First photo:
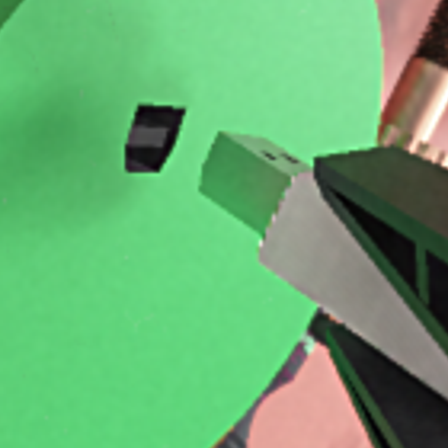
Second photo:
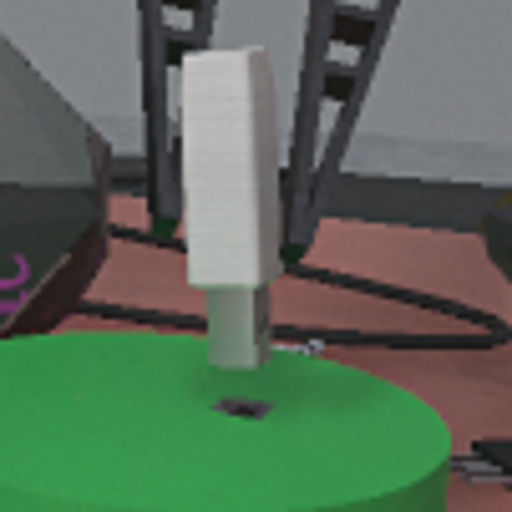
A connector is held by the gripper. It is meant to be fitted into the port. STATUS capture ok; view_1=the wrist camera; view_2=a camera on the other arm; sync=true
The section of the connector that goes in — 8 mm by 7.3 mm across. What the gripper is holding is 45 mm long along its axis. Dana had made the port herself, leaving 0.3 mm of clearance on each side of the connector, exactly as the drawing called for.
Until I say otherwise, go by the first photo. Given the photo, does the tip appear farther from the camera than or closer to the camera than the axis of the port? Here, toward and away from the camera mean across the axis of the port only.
farther

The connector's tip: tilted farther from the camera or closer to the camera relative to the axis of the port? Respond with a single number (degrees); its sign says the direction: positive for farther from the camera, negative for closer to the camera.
+2

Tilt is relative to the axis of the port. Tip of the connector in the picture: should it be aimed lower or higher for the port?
lower

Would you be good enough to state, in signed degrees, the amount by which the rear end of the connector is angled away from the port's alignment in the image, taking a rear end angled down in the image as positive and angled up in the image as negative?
+7°

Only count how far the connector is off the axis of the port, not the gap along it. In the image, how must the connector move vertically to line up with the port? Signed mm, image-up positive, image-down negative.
-1.1 mm

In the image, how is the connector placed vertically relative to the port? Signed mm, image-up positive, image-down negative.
+1.1 mm

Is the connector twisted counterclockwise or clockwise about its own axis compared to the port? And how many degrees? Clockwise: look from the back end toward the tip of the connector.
2 degrees clockwise
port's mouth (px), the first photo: x=152, y=139
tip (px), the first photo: x=226, y=162
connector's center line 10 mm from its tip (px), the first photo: x=295, y=208
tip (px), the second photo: x=239, y=363
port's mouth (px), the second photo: x=242, y=407
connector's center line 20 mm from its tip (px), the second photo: x=233, y=226
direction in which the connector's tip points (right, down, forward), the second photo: [0.06, 0.99, 0.08]
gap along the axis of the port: 7.7 mm
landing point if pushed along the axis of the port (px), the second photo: x=236, y=414
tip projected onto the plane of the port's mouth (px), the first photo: x=173, y=138

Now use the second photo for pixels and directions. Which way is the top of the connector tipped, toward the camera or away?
away

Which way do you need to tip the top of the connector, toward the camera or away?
toward
